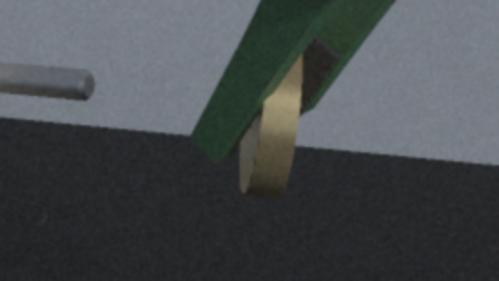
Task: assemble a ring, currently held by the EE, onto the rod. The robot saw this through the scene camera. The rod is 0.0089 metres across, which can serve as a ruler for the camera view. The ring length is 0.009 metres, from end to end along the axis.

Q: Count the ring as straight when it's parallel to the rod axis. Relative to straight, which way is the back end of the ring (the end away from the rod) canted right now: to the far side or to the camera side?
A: Far side

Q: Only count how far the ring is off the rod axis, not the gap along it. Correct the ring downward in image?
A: No

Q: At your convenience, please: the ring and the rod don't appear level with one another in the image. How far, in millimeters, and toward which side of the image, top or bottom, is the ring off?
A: Toward the bottom, 2.8 mm

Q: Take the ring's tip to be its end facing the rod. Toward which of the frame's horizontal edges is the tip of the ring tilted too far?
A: Toward the top edge

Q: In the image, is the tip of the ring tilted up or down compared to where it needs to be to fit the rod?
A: up

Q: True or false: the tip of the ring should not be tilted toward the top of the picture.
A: True

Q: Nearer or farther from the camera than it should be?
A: farther

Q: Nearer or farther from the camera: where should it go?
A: nearer
